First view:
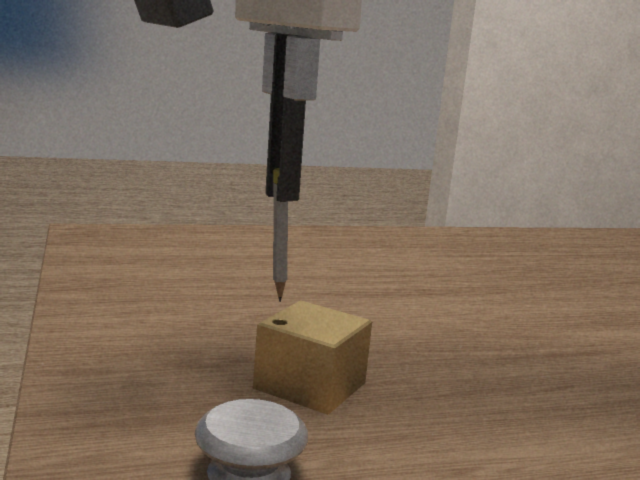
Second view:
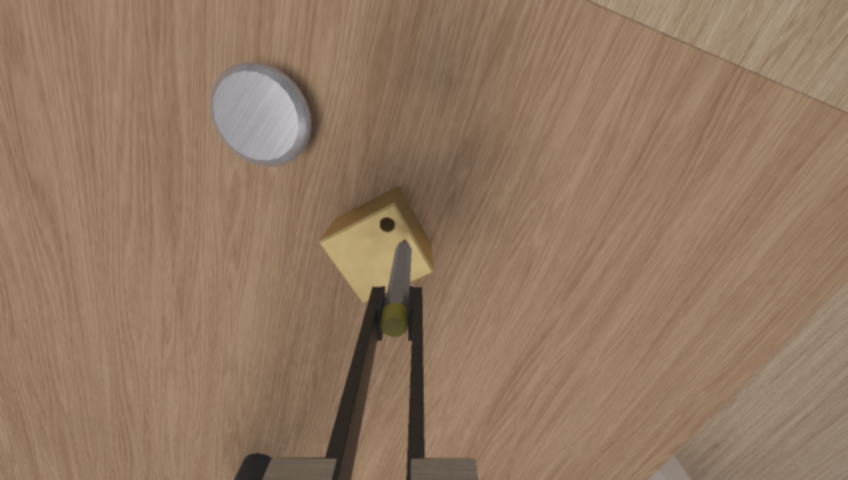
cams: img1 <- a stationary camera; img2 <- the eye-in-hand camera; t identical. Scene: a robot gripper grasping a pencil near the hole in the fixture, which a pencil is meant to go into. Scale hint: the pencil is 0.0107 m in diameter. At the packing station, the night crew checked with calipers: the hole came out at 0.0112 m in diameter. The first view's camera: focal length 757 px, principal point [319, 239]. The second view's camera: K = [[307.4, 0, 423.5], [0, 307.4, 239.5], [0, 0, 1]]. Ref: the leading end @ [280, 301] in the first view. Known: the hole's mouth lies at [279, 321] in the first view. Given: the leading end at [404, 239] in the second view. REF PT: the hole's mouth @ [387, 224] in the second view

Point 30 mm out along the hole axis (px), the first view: [282, 283]
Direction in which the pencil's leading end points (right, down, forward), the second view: [-0.02, -0.33, 0.94]
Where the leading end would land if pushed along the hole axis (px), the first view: [279, 314]
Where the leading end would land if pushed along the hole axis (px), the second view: [405, 234]
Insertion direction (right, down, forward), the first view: [-0.09, 0.96, 0.28]
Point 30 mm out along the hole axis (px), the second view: [382, 241]
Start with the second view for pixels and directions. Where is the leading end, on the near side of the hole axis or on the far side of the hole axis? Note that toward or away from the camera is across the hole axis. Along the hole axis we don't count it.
Far side
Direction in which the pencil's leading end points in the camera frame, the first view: [-0.02, 0.95, 0.31]
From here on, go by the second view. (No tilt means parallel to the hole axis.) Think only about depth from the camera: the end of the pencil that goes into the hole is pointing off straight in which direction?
Away from the camera
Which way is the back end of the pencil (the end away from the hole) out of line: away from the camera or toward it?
Toward it
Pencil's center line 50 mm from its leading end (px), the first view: [280, 239]
